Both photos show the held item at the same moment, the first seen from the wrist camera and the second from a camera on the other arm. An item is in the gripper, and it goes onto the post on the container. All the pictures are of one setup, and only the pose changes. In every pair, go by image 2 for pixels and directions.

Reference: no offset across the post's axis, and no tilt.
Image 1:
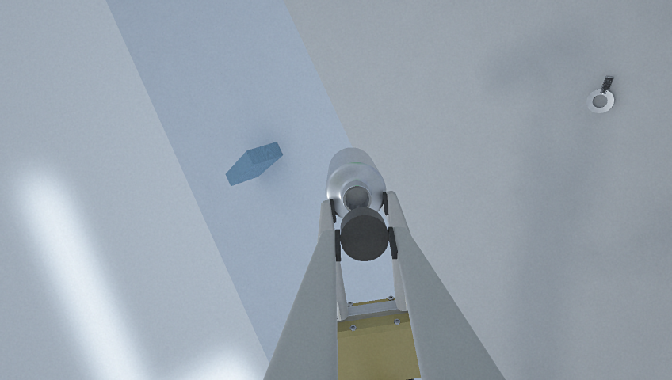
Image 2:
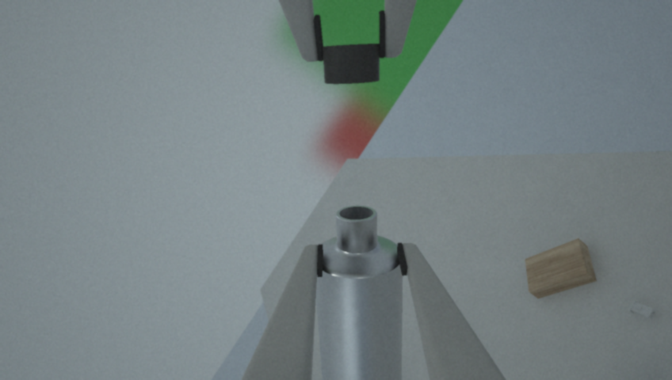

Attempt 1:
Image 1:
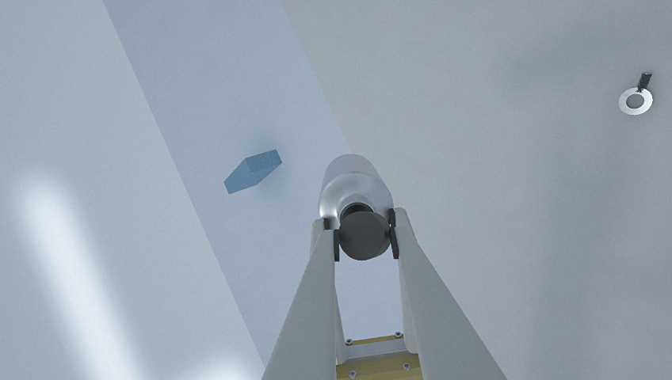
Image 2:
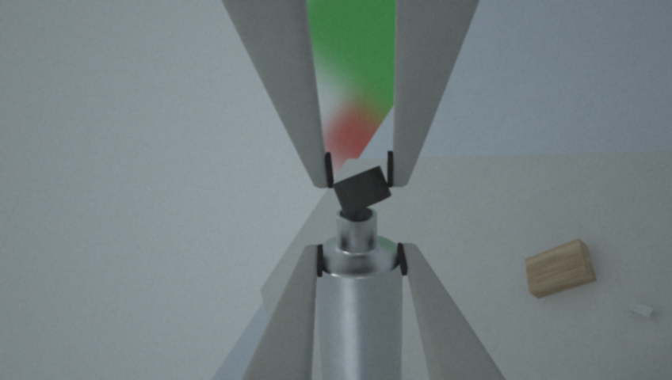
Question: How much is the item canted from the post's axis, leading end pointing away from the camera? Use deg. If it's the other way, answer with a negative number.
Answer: -18
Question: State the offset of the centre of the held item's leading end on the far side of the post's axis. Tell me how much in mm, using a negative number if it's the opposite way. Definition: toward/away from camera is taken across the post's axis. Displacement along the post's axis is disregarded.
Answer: -6.2
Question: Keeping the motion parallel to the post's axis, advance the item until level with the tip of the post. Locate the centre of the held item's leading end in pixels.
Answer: (368, 218)
